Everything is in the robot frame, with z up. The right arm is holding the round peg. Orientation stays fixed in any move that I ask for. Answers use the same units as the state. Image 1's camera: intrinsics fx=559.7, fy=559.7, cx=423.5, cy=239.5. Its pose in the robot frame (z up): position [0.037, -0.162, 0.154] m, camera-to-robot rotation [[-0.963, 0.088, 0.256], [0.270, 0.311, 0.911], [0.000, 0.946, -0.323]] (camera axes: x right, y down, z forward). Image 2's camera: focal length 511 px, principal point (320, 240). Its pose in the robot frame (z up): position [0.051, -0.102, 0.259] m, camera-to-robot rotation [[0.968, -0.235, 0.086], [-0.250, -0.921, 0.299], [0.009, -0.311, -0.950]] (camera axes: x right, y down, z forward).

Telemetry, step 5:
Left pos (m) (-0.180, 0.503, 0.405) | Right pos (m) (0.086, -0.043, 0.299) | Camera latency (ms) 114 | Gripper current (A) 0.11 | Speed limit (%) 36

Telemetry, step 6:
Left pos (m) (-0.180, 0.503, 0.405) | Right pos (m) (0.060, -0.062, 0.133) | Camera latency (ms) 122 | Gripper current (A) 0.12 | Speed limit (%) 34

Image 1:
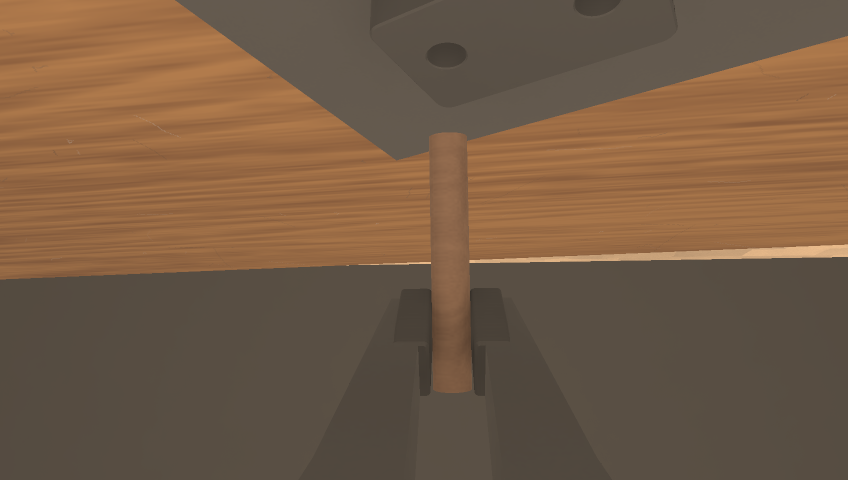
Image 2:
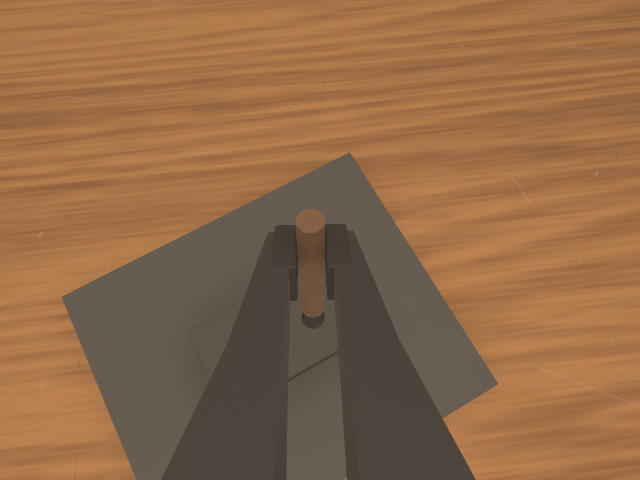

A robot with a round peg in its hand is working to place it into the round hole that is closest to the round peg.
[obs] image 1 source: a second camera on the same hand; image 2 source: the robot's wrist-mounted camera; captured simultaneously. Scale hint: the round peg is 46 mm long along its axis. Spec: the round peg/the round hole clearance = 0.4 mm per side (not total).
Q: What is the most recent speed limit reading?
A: 34%

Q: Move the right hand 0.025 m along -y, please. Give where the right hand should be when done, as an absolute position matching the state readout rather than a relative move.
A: (0.060, -0.087, 0.133)

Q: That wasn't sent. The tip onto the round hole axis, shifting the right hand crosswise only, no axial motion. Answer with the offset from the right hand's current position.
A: (0.000, 0.000, 0.000)
